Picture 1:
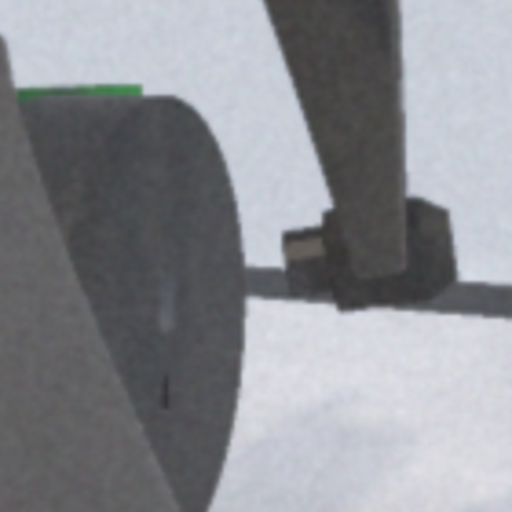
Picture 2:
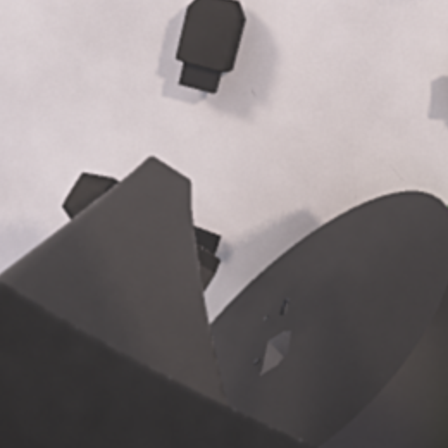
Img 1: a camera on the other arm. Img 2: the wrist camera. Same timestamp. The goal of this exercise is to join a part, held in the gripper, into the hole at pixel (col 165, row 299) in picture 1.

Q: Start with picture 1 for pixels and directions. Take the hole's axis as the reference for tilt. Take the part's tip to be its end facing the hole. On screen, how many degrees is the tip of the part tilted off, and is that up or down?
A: 11°, down

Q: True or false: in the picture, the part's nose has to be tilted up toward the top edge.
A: True

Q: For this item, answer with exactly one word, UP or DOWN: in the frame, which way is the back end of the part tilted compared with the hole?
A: UP

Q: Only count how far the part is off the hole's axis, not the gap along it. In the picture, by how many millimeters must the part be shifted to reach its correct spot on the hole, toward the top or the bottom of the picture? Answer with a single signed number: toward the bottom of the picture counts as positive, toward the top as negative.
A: +7.8 mm

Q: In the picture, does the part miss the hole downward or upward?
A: It misses upward in the picture.

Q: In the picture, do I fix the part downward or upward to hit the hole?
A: Fix it downward in the picture.

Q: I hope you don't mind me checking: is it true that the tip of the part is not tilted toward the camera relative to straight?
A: No

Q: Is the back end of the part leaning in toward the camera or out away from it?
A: away

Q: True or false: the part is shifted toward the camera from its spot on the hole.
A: True

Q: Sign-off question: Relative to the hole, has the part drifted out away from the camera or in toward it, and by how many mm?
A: In toward the camera, 8.3 mm

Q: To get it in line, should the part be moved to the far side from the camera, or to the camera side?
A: To the far side from the camera, 8.3 mm.
